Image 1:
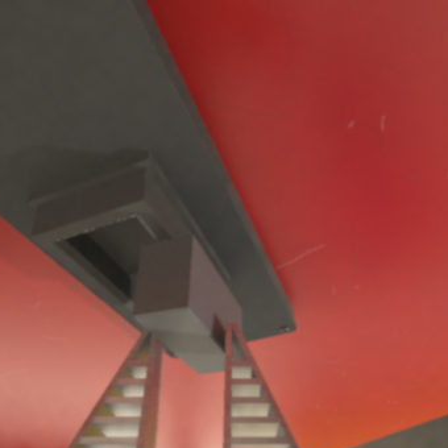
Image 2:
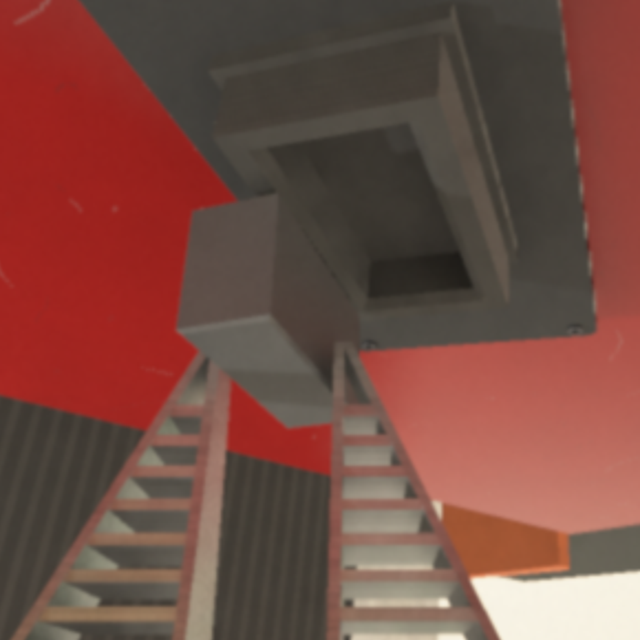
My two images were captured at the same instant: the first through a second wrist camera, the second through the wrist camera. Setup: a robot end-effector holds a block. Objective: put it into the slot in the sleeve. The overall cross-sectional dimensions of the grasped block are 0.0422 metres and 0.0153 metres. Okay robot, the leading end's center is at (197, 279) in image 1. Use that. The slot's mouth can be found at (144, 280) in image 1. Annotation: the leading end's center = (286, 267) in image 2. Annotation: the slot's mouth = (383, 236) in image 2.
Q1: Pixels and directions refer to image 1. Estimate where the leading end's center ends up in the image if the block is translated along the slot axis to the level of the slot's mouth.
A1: (197, 266)
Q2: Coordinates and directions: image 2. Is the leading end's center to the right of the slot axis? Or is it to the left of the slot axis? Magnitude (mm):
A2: Left, 17 mm
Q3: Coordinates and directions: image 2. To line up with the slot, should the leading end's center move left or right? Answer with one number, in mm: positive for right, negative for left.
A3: 17
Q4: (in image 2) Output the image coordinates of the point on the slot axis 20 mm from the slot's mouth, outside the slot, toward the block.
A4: (375, 335)
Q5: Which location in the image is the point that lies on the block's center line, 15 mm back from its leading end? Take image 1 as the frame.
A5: (195, 321)
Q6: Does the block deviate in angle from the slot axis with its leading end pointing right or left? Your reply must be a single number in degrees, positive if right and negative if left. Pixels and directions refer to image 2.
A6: -4
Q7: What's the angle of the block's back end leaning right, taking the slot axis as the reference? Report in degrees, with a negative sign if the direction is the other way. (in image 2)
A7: 4
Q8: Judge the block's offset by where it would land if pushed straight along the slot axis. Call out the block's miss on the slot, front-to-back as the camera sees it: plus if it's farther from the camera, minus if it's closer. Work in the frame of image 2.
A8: +7 mm
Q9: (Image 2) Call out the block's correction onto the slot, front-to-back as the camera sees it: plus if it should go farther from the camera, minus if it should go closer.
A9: -7 mm
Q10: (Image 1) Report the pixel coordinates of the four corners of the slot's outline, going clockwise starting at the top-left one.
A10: (63, 244), (135, 221), (207, 308), (151, 322)
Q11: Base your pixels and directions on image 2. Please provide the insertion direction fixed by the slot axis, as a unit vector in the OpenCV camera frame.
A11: [0.08, -0.90, 0.44]
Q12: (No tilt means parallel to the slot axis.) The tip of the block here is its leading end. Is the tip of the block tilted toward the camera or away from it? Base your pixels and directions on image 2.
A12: away
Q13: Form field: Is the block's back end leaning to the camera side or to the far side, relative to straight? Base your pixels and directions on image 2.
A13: The back end leans 3° to the camera side.
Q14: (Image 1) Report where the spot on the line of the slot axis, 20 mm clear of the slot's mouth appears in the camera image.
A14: (142, 334)
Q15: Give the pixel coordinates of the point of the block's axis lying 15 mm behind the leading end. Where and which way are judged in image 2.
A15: (281, 339)
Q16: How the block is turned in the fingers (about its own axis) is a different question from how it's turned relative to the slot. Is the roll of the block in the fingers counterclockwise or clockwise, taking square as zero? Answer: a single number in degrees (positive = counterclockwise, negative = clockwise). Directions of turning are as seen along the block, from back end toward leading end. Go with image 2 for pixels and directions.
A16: 18
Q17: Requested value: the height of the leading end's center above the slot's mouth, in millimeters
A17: 5 mm
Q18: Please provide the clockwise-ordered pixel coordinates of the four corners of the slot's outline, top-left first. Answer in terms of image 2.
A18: (264, 157), (407, 132), (474, 296), (366, 306)
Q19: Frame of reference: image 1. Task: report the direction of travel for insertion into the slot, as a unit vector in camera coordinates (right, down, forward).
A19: [-0.08, -0.86, 0.51]
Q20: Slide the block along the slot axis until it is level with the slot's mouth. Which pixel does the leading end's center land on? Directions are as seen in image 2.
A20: (289, 246)
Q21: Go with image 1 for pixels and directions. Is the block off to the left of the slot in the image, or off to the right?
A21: It's off to the right.
